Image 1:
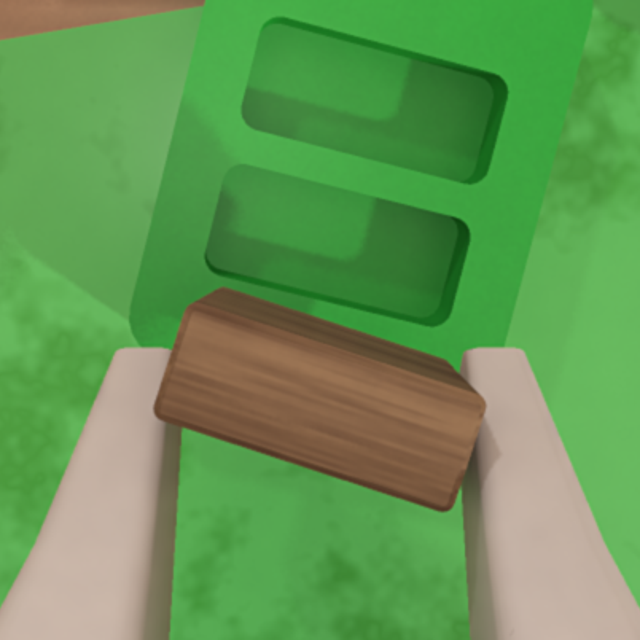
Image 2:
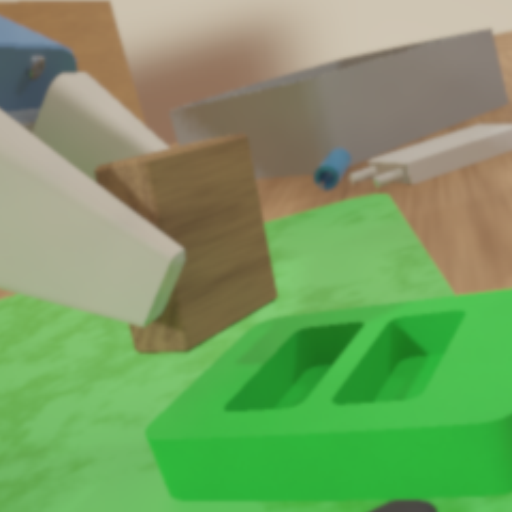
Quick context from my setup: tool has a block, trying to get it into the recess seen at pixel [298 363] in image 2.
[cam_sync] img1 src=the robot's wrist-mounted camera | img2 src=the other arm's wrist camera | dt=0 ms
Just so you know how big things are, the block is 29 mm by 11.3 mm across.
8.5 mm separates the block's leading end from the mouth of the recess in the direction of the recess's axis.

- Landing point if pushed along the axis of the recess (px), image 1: [314, 355]
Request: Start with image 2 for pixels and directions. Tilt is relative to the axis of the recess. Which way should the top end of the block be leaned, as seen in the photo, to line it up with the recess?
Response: Left
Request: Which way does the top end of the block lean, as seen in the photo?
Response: Right
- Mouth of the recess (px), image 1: [338, 246]
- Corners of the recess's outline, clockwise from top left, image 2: [297, 328], [368, 320], [299, 407], [217, 412]
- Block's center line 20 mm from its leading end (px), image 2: [186, 209]
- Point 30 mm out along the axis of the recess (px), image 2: [246, 188]
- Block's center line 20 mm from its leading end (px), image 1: [319, 392]
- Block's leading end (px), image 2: [211, 325]
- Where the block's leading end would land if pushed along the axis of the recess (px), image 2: [226, 370]
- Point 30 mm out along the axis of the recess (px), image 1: [369, 272]
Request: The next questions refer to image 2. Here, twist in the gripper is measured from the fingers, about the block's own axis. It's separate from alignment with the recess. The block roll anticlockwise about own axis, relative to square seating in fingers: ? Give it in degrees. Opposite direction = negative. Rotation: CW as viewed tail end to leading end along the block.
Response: -18
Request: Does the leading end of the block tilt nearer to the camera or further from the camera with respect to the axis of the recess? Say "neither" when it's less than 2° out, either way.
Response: Nearer
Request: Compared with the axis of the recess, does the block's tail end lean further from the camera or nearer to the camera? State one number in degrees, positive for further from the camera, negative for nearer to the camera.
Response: 3
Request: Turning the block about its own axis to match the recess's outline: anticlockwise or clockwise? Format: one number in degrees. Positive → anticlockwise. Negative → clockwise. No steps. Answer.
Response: 4
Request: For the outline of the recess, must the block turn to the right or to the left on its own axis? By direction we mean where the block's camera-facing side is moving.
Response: Right
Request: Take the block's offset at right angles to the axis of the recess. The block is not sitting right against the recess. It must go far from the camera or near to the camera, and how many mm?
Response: Near to the camera, by 7 mm.
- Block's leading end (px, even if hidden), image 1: [319, 368]
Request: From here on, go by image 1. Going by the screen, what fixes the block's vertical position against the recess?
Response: Bring it higher
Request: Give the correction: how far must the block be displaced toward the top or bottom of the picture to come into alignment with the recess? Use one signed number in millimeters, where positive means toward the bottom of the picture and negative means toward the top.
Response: -14 mm
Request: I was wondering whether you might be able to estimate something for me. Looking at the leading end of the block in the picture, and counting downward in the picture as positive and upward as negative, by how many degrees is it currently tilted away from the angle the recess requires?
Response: +4°
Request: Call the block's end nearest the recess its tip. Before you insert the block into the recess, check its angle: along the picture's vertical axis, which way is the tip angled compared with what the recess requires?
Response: Down
